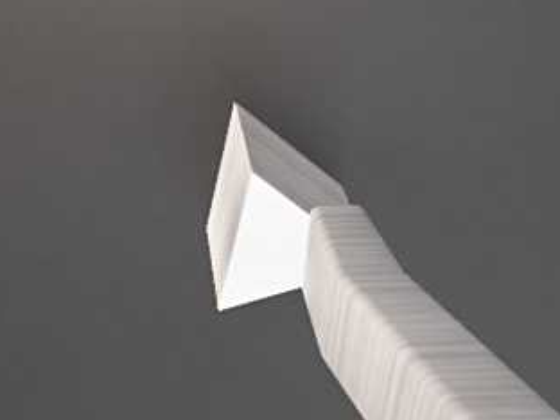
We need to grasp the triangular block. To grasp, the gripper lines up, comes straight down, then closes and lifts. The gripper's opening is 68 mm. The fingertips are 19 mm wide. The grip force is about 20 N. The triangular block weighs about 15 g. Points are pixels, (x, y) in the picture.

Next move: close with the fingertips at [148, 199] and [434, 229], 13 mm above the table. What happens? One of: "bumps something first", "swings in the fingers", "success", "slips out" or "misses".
success
